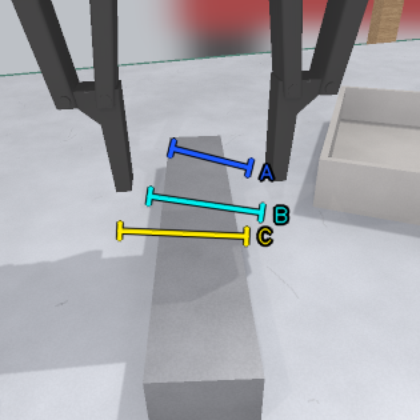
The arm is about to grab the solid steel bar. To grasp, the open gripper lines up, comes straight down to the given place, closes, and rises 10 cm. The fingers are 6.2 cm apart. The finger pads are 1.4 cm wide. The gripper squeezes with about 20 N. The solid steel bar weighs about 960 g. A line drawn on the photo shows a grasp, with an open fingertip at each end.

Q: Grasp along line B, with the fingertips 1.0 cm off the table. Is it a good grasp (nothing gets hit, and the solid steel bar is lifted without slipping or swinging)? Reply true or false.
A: false
